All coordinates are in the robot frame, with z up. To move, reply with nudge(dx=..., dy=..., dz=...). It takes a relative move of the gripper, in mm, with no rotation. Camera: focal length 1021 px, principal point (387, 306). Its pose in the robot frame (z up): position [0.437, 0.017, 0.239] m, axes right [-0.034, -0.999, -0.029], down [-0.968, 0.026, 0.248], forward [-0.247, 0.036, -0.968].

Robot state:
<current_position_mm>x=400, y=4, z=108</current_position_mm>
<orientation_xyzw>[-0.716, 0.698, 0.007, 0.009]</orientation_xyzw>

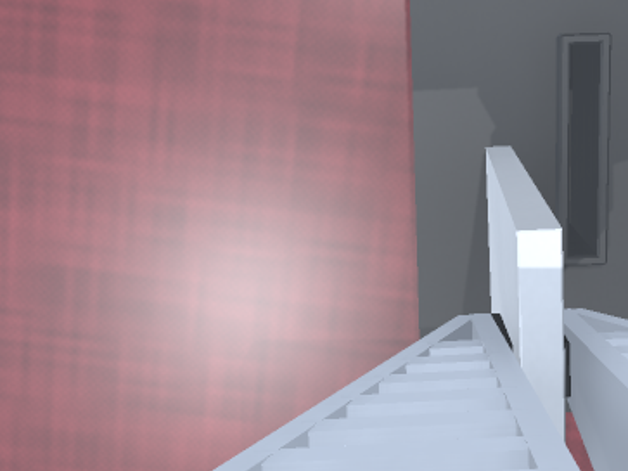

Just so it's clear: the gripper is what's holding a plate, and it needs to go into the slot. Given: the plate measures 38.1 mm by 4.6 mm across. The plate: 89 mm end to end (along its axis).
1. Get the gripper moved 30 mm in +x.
nudge(dx=30, dy=0, dz=0)

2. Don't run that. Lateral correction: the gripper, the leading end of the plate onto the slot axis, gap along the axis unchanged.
nudge(dx=17, dy=-15, dz=0)
